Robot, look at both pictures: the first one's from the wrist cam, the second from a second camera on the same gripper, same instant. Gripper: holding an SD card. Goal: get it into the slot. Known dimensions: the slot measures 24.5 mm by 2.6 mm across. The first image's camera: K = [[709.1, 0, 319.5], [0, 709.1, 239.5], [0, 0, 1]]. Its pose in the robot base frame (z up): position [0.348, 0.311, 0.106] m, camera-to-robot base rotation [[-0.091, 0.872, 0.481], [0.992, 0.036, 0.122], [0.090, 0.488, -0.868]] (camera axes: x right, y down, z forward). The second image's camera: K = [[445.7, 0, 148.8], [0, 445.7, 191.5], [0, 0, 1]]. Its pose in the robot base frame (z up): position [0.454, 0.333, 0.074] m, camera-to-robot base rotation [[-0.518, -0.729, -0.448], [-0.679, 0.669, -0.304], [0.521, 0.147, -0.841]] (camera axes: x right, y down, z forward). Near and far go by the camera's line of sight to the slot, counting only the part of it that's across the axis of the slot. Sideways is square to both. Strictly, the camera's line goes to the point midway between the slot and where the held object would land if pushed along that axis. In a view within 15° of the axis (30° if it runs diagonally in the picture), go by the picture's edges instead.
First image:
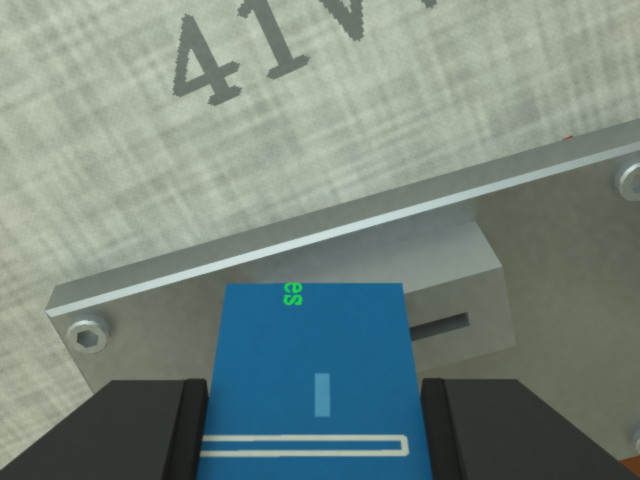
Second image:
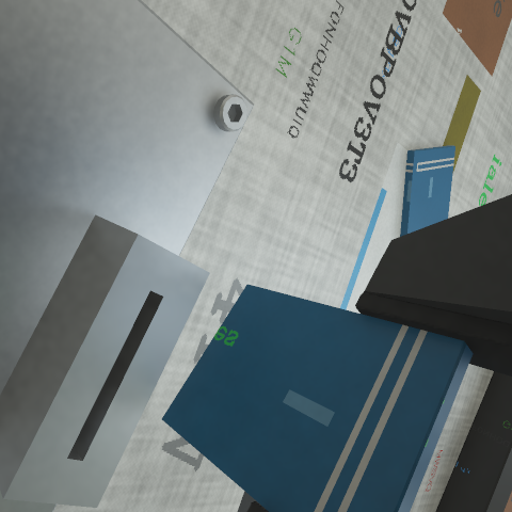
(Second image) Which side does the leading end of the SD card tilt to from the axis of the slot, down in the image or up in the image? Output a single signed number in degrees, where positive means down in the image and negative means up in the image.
5
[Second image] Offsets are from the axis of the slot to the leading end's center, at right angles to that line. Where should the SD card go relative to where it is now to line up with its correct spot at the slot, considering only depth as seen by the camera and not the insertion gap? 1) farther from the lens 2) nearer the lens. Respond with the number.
2
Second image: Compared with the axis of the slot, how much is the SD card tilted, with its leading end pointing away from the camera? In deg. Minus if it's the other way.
7
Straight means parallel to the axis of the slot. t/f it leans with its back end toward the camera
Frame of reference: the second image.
true
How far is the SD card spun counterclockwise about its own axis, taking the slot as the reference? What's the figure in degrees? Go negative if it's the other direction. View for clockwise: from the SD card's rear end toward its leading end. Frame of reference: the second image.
-15
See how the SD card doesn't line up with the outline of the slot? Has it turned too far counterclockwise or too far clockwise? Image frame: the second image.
clockwise
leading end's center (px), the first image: (314, 288)
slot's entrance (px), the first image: (388, 340)
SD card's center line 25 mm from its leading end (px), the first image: (314, 437)
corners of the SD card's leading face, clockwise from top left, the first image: (226, 282), (402, 282), (400, 293), (227, 294)
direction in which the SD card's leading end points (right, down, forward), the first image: [-0.01, -0.60, 0.80]
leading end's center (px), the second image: (210, 351)
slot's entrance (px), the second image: (117, 374)
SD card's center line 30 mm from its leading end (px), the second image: (403, 449)
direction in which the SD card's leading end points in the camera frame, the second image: [-0.49, 0.00, 0.87]
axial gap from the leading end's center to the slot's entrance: 1.2 mm
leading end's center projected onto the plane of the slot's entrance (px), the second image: (205, 347)
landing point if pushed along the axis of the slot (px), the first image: (313, 283)
